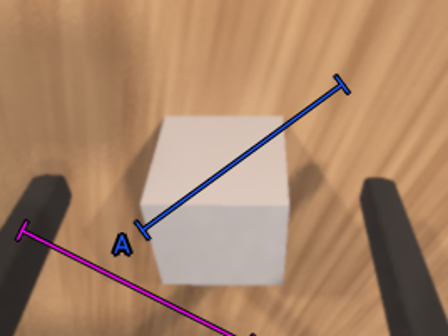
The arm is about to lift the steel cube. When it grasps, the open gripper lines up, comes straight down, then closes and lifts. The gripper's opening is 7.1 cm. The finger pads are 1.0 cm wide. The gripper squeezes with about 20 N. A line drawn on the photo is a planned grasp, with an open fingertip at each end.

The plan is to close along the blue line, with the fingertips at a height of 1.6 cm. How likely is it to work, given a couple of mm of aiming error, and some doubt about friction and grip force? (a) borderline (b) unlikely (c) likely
b
